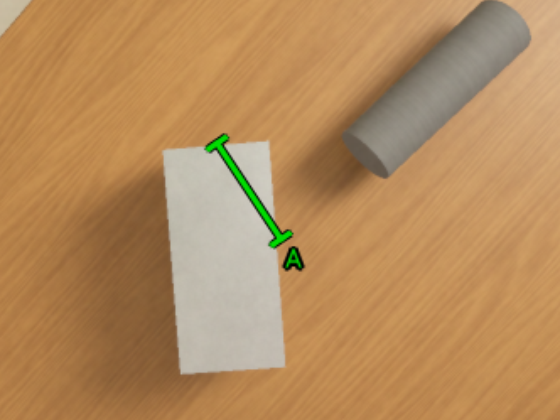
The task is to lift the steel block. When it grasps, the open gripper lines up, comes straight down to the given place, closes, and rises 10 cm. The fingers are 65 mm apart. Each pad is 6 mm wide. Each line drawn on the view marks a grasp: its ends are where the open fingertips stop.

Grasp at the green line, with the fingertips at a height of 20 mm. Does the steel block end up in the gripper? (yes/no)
no
